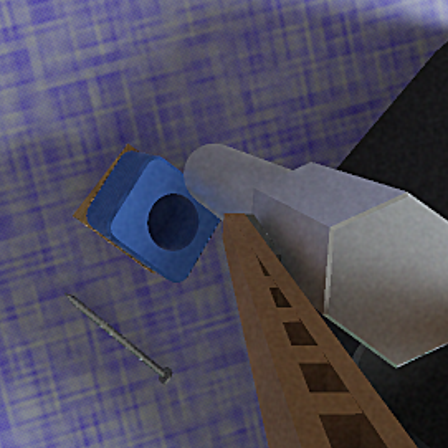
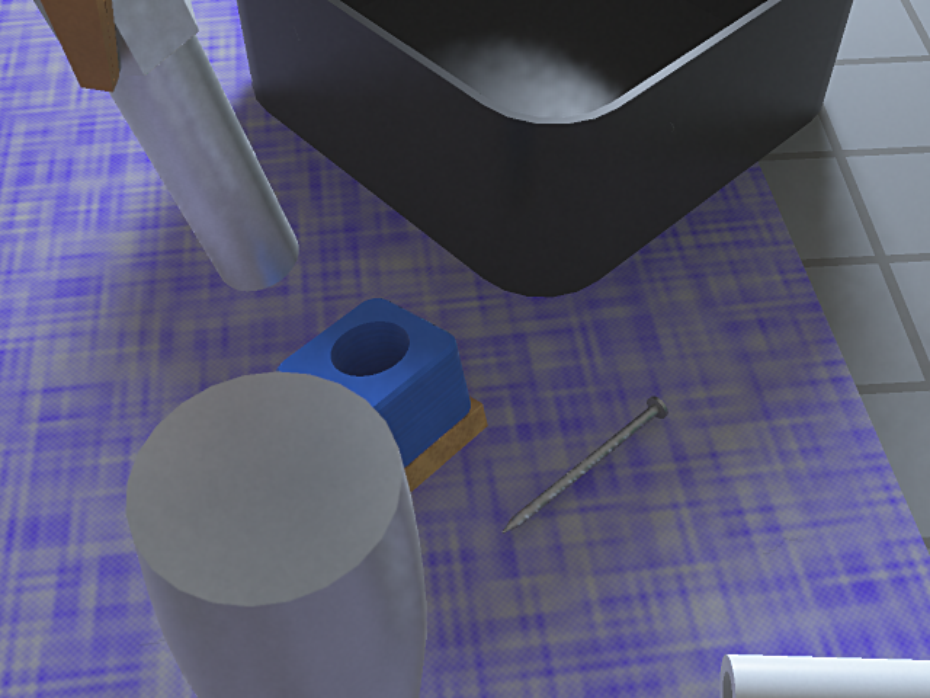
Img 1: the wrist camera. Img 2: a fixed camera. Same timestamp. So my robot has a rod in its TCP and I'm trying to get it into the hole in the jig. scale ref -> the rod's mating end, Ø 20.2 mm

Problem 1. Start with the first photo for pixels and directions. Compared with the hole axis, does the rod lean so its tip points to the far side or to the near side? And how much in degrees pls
13.6° to the far side
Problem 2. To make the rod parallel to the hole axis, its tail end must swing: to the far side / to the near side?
far side
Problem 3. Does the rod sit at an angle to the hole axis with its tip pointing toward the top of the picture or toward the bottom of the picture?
up
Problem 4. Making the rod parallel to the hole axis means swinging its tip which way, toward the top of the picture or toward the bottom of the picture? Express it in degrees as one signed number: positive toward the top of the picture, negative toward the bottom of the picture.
-6.1
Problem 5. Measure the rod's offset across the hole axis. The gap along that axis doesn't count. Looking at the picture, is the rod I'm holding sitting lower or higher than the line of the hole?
higher
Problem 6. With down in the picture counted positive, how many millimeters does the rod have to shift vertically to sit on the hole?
19.6 mm
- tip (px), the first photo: [215, 175]
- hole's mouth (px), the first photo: [173, 222]
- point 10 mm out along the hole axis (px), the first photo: [186, 227]
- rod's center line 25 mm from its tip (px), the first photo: [239, 188]
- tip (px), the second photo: [258, 256]
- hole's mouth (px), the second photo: [369, 348]
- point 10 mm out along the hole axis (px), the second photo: [360, 318]
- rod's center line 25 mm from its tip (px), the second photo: [220, 188]
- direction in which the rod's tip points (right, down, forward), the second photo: [0.18, 0.54, 0.82]
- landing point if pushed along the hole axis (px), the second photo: [293, 350]
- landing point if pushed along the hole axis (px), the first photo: [171, 164]
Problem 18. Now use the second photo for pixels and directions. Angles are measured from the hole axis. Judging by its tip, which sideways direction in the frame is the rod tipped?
Right
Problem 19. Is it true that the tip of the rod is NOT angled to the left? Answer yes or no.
yes
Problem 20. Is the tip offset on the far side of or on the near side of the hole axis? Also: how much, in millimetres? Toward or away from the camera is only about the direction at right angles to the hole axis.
8.9 mm to the far side
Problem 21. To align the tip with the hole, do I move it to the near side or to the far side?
near side
